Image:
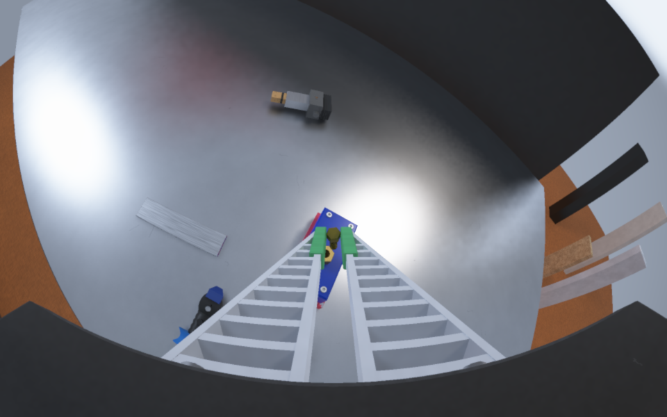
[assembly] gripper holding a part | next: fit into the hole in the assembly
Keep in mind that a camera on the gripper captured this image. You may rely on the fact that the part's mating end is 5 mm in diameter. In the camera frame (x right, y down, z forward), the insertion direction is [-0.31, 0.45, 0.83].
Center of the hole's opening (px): [325, 253]
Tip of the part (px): [333, 246]
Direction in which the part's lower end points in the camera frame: [0.00, 0.49, 0.87]
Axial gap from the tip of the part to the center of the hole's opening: 6.1 mm
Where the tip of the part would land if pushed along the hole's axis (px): [330, 249]
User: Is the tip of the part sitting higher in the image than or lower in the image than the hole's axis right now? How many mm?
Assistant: 3.3 mm higher
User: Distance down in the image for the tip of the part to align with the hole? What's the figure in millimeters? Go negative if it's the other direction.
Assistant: 3.3
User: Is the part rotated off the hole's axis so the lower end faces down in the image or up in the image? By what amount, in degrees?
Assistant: 0.8° down
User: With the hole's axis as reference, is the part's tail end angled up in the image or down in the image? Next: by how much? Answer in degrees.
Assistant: 0.8° up
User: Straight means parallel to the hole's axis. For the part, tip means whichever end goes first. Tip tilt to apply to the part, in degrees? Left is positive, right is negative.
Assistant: +18.1°
